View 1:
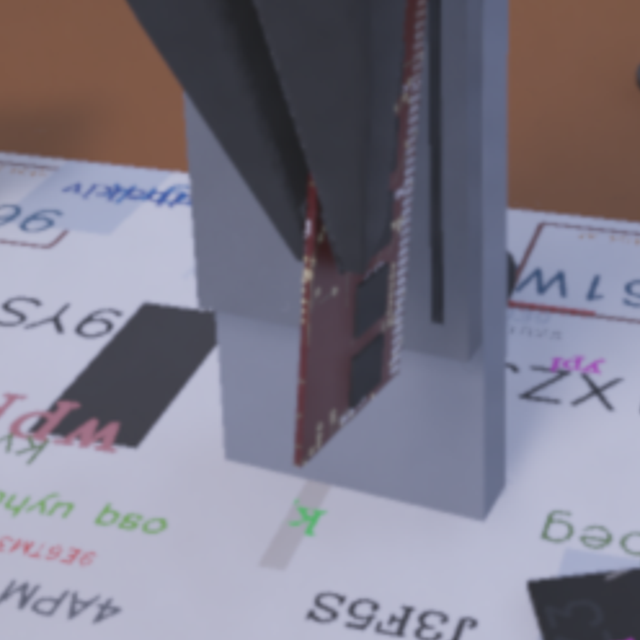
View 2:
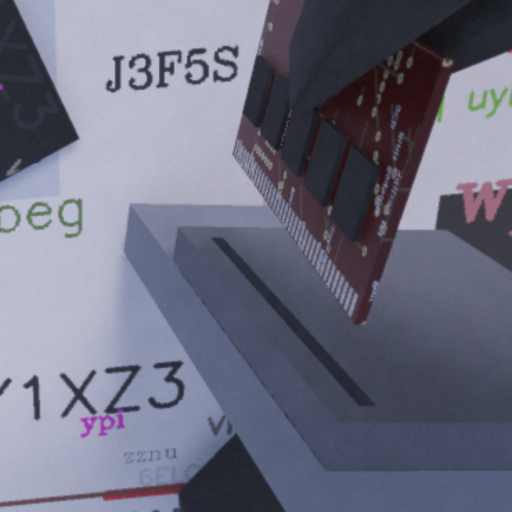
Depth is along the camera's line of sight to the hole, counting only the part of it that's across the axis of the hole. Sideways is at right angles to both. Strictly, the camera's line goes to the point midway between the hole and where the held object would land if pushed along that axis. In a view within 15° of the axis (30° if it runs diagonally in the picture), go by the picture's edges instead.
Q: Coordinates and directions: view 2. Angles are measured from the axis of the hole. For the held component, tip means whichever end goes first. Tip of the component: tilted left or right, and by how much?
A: Left by 4°
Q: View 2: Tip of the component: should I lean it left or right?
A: Right.
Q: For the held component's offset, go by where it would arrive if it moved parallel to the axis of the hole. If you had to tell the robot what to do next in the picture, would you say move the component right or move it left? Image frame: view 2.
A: I'd say move it right.
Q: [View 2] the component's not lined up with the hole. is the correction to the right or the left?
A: to the right
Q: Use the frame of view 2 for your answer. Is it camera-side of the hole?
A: No.
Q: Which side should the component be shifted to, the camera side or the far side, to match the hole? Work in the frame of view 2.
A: The camera side, 1.4 mm.
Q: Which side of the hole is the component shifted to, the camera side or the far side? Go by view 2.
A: The far side, 1.4 mm.
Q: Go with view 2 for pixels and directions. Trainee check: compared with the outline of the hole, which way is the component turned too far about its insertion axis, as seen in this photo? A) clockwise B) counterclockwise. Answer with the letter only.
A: A
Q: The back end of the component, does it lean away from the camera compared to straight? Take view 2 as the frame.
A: No
